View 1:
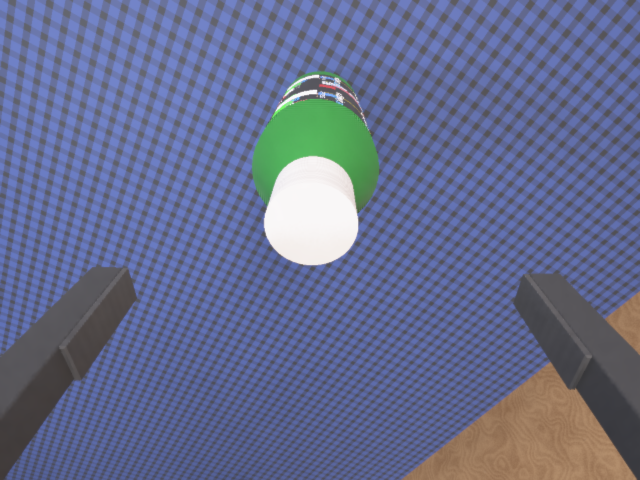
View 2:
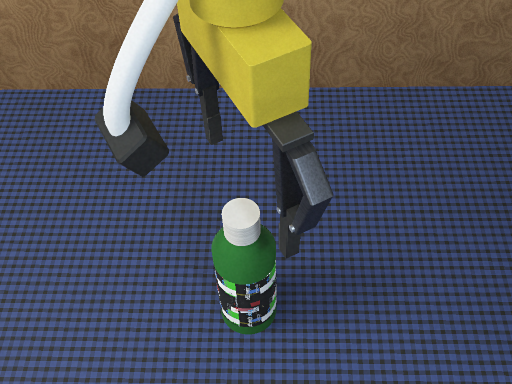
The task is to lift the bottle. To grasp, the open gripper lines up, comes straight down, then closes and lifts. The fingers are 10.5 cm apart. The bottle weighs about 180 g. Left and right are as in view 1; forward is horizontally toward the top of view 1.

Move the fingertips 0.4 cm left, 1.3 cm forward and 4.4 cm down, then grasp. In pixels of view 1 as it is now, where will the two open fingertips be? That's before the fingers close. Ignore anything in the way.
(167, 179) and (462, 182)

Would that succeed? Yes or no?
Yes

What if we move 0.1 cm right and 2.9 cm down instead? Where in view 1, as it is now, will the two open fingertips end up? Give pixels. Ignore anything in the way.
(174, 232) and (484, 236)

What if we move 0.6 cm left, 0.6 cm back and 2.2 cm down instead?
(148, 258) and (465, 262)

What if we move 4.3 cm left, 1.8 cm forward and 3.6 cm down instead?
(37, 173) and (352, 177)

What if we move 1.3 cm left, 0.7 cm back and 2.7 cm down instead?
(136, 252) and (439, 256)
